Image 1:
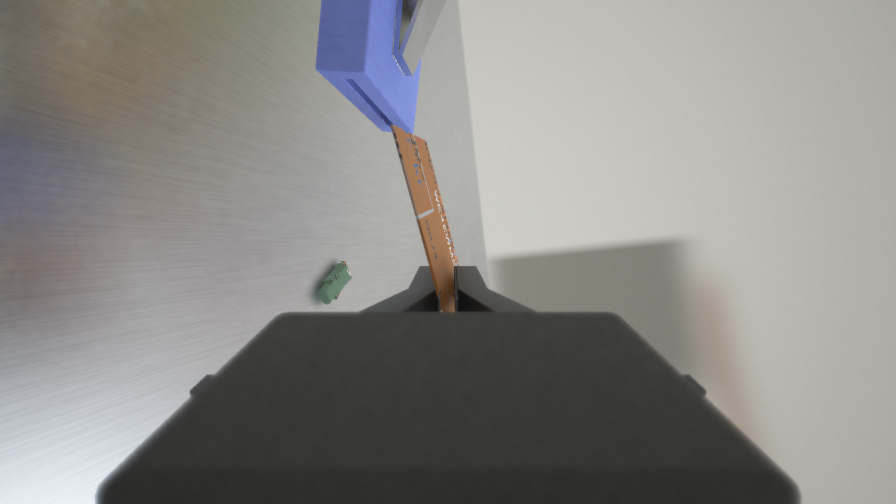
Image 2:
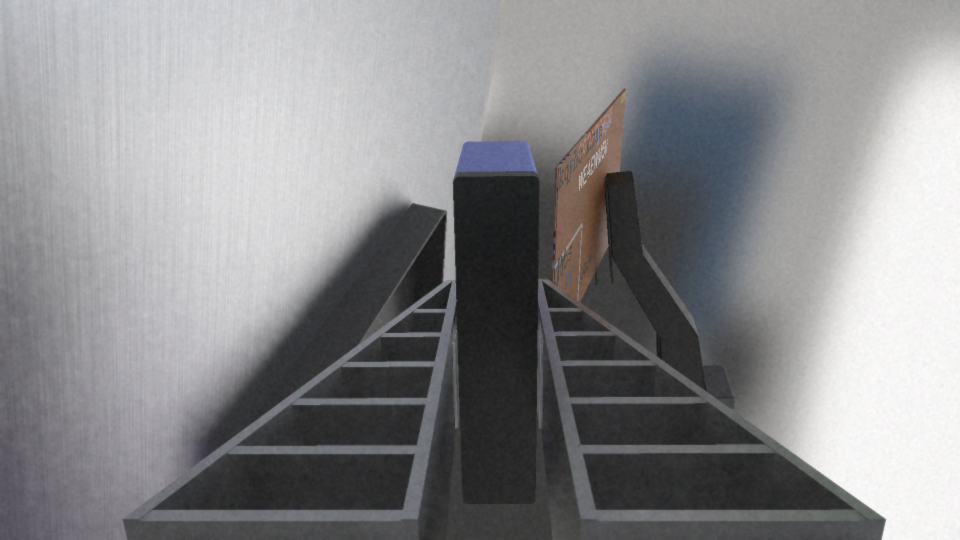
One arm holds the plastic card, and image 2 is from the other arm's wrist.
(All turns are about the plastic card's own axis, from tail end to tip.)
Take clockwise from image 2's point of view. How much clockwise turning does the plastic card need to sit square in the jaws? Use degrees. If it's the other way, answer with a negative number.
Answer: -8
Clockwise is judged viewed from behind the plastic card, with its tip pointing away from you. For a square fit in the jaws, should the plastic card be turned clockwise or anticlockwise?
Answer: Clockwise
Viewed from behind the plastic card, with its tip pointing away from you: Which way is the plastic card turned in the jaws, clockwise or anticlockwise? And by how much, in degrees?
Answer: Anticlockwise, 8 degrees
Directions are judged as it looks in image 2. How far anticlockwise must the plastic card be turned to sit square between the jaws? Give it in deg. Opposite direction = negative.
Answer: 8
